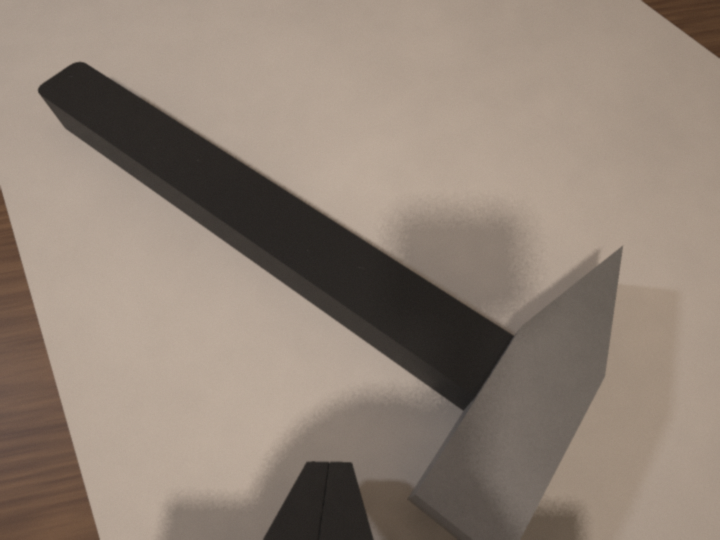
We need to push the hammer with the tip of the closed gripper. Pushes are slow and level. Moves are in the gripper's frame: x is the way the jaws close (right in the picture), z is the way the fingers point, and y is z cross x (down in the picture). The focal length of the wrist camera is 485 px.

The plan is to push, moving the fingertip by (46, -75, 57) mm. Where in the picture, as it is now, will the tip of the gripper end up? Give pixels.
(458, 211)

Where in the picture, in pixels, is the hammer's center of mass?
(481, 377)

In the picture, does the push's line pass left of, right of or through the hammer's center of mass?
Left of it

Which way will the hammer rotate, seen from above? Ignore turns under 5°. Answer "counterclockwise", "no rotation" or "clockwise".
clockwise

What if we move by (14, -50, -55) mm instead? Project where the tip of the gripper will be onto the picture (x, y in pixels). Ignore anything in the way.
(388, 389)

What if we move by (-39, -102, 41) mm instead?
(226, 132)
